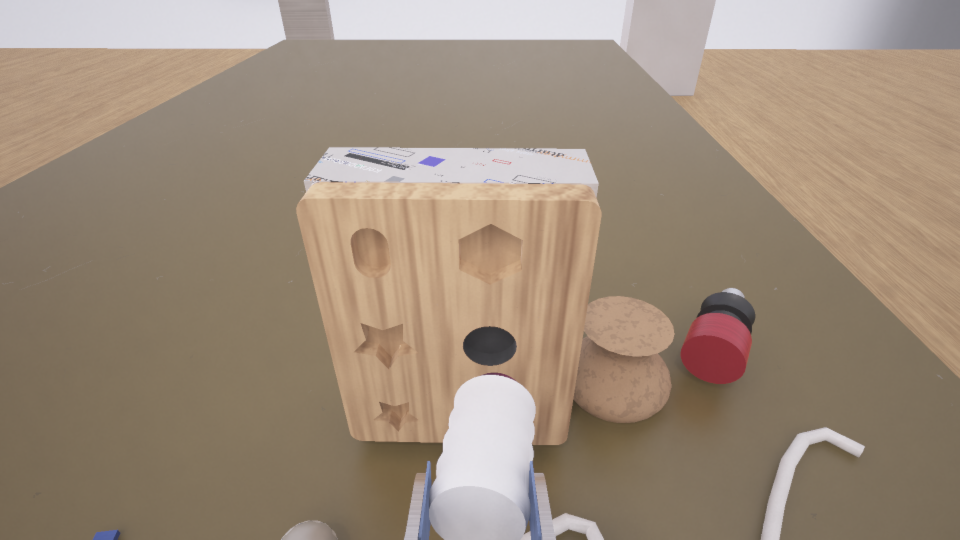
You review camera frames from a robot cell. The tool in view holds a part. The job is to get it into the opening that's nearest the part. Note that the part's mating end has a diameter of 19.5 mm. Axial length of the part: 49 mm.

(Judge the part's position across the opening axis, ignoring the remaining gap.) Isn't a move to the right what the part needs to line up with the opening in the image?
No
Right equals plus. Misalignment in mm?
2.6 mm
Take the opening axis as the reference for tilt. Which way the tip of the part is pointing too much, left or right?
It points too much to the right.
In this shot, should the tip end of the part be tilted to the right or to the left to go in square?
It should be tilted to the left.
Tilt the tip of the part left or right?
Left
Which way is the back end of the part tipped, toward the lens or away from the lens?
Toward the lens
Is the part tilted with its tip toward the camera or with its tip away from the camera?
It's tilted 9° with its tip away from the camera.
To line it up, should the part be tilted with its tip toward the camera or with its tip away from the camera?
Tilt it 9° with its tip toward the camera.
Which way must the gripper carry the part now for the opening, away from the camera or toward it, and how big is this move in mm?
Toward the camera, 1.1 mm.
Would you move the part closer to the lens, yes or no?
Yes
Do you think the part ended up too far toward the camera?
No
